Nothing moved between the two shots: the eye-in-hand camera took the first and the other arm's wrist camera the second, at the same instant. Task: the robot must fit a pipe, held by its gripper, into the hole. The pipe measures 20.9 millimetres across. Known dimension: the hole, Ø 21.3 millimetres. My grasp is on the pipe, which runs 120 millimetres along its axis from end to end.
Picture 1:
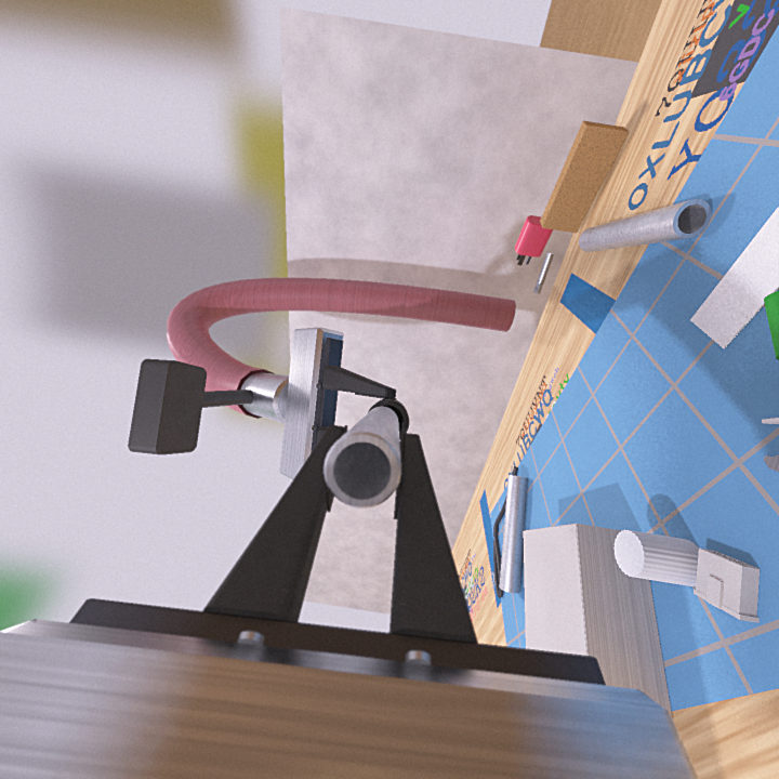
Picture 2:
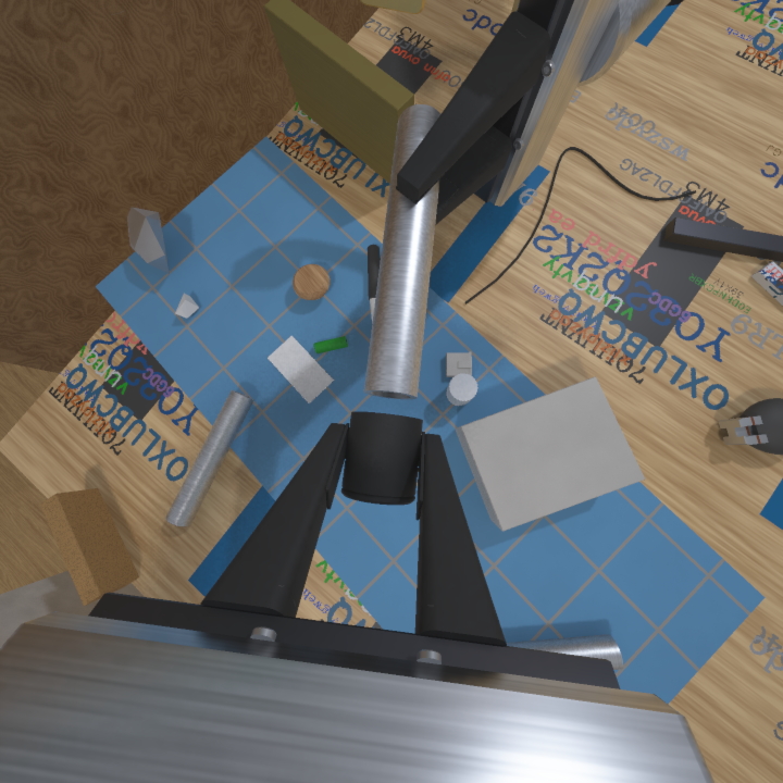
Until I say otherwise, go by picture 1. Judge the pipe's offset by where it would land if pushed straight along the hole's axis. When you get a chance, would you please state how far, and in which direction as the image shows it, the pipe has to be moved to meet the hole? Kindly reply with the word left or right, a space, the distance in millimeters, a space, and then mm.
right 3.4 mm
